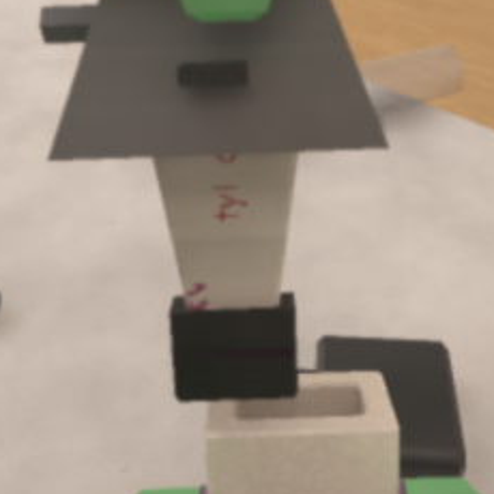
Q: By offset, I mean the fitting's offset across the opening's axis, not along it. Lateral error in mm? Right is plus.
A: -8 mm
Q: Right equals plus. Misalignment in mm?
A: -8 mm
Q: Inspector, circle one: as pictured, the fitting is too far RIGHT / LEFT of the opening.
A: Left
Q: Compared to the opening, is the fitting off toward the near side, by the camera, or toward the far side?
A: Toward the near side, 4 mm.
